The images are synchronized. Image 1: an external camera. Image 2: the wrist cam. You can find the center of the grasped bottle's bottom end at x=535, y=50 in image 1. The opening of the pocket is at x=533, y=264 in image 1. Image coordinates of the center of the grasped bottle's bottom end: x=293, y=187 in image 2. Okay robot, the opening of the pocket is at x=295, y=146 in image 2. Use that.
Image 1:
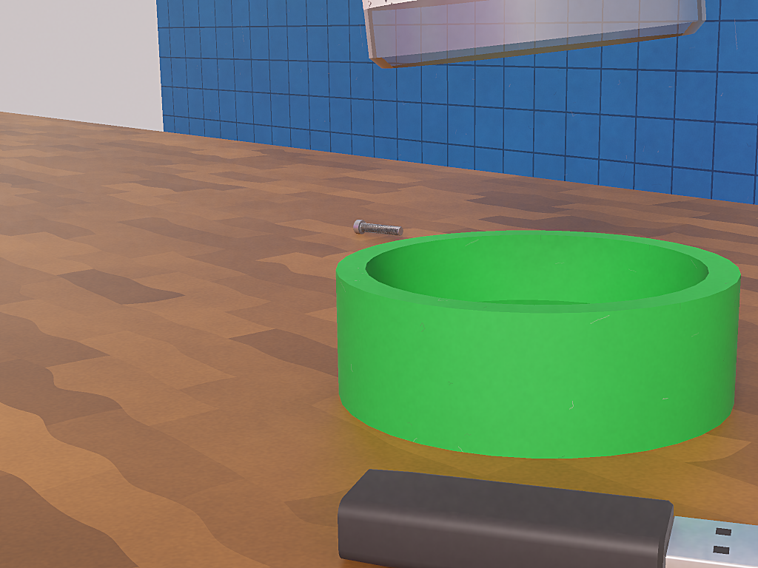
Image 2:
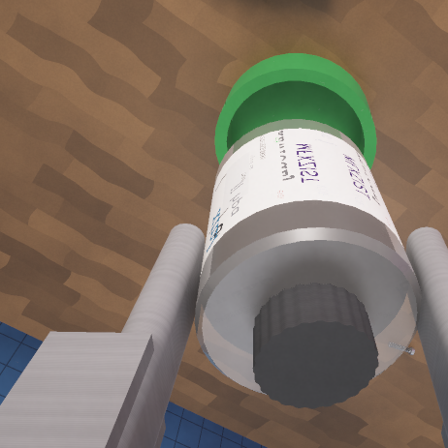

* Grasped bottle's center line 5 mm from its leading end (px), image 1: x=532, y=21
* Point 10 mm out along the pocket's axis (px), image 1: x=534, y=211
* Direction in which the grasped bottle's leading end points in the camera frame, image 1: [0.11, 0.97, 0.20]
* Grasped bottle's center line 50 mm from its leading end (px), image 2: x=304, y=277
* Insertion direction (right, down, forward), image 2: [0.01, -0.45, 0.89]
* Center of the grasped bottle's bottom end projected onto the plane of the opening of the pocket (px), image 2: x=295, y=143
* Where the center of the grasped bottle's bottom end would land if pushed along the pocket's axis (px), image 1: x=532, y=266

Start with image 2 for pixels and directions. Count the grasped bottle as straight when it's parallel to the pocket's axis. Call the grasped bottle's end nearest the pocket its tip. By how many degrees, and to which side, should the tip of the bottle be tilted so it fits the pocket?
6° to the right

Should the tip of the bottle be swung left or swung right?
It should be swung right.

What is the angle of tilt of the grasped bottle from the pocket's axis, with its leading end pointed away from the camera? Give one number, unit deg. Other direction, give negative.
1

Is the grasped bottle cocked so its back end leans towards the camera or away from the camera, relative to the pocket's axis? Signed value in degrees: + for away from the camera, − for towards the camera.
-1

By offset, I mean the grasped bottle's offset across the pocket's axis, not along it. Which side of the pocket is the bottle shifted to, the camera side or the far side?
The camera side, 1.7 mm.
